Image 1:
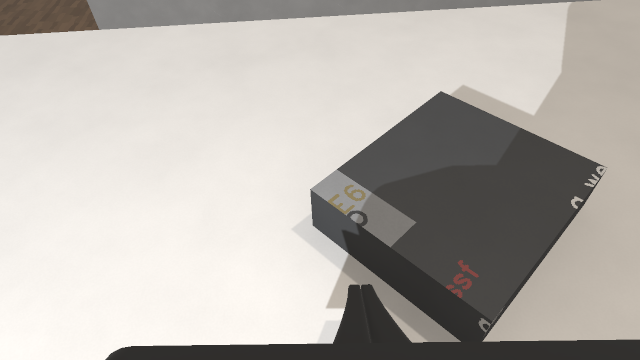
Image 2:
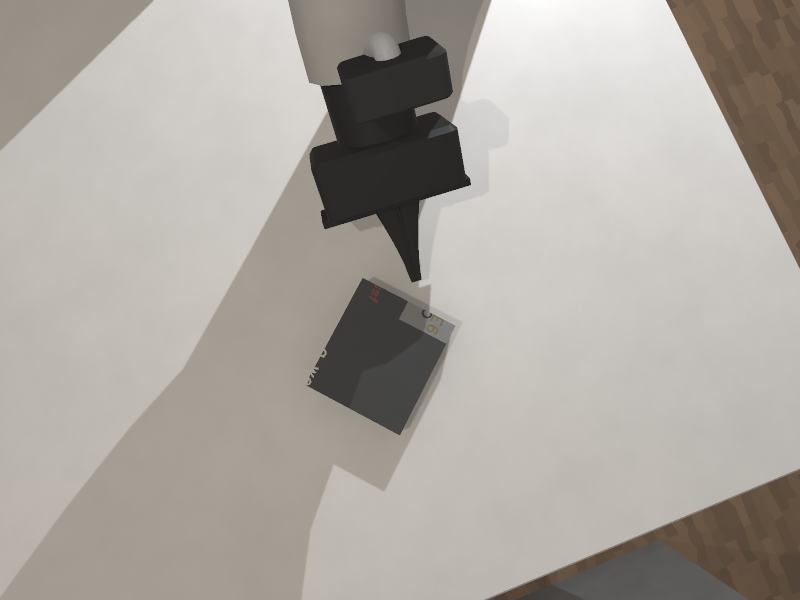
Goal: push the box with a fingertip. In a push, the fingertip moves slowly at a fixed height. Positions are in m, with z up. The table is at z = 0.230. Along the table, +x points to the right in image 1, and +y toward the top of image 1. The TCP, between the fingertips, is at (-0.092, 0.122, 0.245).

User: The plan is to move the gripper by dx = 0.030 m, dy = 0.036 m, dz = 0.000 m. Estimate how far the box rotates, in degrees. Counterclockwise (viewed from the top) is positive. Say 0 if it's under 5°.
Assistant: 0
